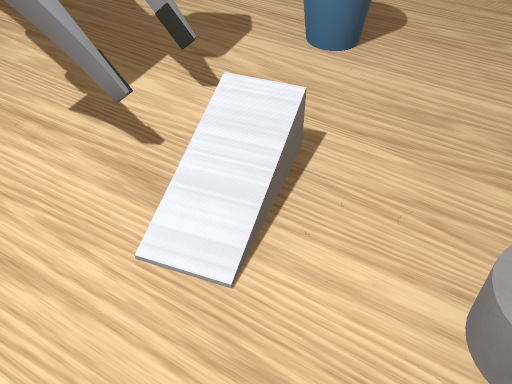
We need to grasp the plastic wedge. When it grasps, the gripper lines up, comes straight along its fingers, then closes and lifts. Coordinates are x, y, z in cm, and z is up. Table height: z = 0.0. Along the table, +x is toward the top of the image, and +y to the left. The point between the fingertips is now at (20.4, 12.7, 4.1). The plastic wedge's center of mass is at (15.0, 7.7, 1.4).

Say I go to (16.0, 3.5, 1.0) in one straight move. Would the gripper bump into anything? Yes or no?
Yes
